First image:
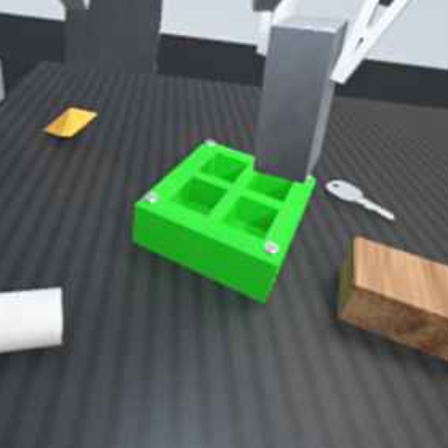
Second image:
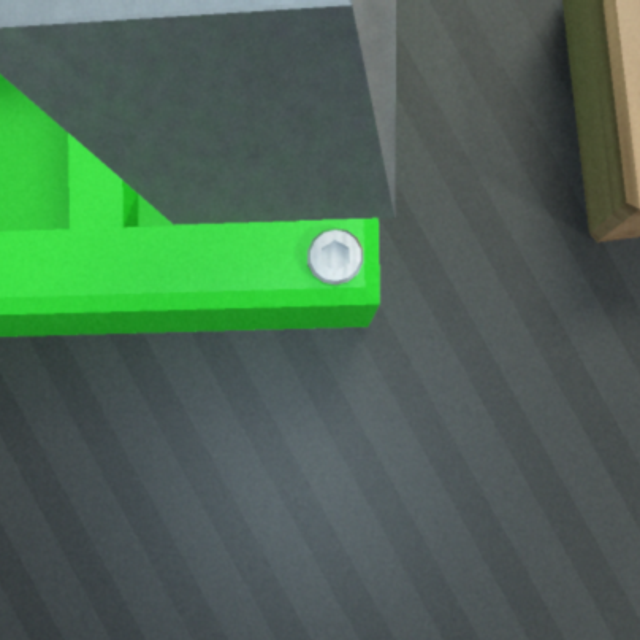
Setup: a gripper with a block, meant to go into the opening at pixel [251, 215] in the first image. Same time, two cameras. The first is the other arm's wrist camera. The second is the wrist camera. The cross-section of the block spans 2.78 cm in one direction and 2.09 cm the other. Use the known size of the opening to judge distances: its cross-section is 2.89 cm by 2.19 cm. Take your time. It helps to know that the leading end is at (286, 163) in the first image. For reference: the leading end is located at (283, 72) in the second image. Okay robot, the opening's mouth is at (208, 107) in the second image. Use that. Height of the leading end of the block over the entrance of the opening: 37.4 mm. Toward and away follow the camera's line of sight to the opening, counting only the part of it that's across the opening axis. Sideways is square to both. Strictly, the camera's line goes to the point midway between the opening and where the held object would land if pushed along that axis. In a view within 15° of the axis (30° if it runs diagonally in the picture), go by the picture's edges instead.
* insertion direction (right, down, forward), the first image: [-0.12, 0.84, 0.53]
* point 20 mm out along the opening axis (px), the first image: (261, 182)
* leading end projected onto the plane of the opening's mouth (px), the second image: (285, 169)
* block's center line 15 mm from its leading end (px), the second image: (260, 17)
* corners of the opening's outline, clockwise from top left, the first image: (240, 194), (280, 209), (264, 240), (220, 222)
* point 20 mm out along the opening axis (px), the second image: (196, 54)
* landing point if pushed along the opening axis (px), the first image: (265, 231)
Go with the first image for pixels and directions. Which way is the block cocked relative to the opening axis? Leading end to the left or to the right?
right
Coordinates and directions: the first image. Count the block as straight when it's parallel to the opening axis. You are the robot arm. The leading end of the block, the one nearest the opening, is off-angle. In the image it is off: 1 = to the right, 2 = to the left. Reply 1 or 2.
1
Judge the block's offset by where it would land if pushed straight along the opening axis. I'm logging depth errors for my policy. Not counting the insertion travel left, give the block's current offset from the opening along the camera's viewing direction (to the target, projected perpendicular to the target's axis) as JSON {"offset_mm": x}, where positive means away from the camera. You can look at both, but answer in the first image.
{"offset_mm": -9.1}
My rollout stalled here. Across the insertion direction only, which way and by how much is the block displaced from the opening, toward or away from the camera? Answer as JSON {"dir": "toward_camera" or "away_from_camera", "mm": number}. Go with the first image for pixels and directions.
{"dir": "toward_camera", "mm": 9.1}
